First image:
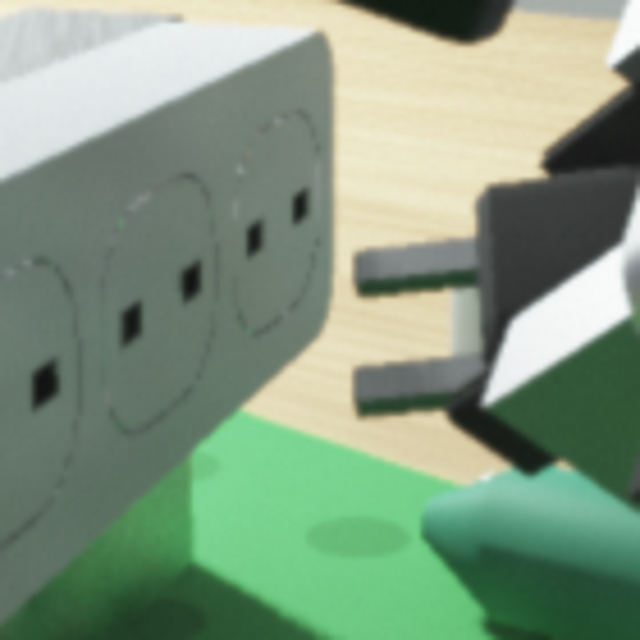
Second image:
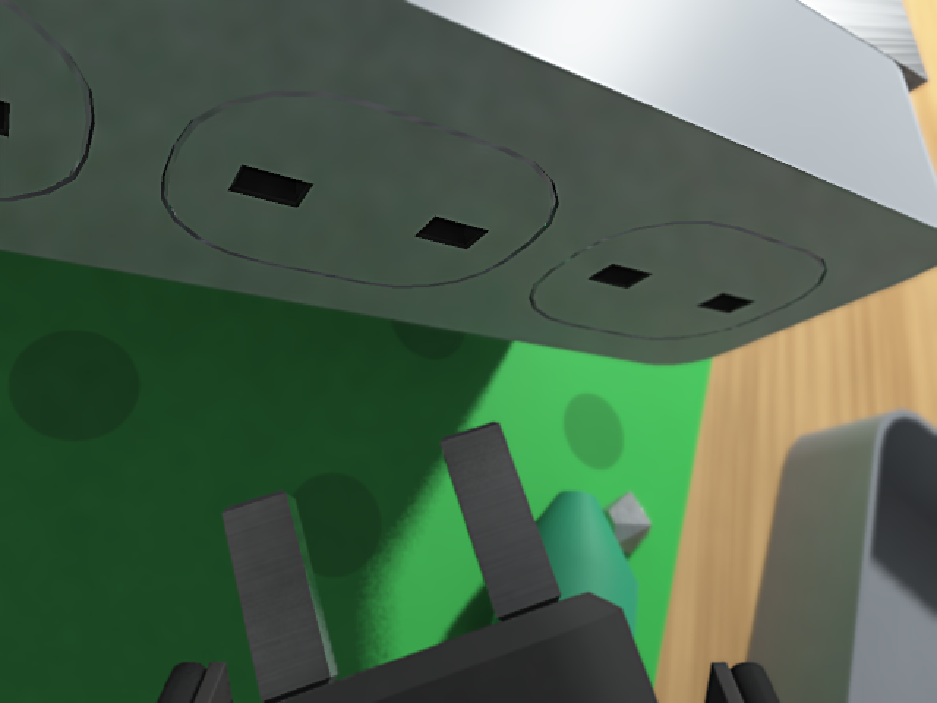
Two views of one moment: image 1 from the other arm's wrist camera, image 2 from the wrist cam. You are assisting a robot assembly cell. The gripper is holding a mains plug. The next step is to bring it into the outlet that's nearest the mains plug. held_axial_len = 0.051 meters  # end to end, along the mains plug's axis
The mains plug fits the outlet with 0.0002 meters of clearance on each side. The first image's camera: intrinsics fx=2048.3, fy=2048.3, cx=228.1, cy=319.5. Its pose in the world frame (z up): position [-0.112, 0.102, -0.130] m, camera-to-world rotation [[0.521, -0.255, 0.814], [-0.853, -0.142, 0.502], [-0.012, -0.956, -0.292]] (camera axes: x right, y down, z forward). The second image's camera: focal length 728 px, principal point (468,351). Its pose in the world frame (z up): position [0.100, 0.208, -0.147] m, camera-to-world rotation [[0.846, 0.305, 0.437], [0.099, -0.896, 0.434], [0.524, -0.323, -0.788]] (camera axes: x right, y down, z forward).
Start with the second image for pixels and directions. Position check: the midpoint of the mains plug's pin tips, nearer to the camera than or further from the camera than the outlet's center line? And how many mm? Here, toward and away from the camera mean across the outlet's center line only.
2 mm further
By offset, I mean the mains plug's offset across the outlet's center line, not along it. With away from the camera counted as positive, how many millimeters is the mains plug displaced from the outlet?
2 mm
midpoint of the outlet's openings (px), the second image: (367,212)
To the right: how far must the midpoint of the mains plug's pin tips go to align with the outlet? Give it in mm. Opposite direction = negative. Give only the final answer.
0
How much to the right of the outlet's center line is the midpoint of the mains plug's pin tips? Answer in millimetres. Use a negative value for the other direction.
0
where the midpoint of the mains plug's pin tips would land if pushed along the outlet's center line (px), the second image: (363,219)
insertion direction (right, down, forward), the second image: [-0.06, -0.94, 0.35]
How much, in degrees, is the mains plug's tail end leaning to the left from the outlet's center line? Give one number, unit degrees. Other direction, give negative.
-15
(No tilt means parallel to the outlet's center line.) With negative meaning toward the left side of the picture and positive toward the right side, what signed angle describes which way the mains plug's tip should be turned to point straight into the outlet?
+15°
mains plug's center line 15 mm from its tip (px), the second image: (408,616)
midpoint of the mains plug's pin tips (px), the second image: (365,466)
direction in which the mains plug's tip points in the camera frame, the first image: [-0.98, 0.11, 0.18]
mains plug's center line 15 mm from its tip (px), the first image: (462,320)
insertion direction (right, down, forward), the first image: [-0.93, -0.09, 0.35]
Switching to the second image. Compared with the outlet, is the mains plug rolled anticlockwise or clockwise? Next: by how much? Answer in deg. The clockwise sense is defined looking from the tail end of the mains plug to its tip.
32 degrees anticlockwise
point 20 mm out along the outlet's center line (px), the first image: (294,315)
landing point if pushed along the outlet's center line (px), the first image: (163,313)
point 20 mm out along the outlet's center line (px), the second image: (368,380)
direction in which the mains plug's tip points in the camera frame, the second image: [-0.32, -0.89, 0.34]
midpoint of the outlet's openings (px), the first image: (162,302)
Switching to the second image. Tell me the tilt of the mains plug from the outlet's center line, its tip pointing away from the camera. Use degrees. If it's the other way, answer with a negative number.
2
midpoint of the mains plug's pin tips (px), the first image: (353,332)
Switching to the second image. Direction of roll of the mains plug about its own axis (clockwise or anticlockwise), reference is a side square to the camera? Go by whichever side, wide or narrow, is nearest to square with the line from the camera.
anticlockwise
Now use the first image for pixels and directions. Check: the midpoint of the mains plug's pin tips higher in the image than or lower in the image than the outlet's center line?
lower
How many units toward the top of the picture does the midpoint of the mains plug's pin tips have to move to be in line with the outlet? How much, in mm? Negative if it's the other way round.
2
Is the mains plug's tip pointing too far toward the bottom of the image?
Yes
